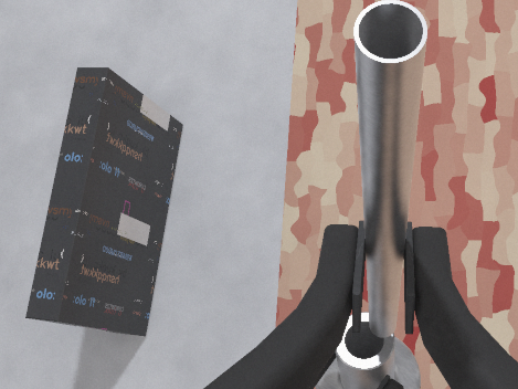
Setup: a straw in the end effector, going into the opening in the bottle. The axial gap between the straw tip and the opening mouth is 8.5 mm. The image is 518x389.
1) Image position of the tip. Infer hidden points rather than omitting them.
(382, 324)
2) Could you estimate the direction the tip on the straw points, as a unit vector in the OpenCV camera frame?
[0.02, 0.33, 0.95]
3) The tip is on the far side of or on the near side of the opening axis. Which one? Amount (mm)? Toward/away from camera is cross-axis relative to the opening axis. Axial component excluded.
0.9 mm to the far side
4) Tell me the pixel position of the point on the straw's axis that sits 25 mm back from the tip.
(383, 300)
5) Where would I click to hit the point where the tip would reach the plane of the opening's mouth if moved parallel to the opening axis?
(383, 335)
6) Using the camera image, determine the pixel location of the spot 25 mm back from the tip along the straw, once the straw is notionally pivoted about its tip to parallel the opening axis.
(381, 284)
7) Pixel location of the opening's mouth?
(364, 340)
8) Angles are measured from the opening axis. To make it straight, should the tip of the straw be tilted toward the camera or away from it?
The tip should be tilted 8° toward the camera.
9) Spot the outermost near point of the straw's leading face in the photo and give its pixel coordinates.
(383, 337)
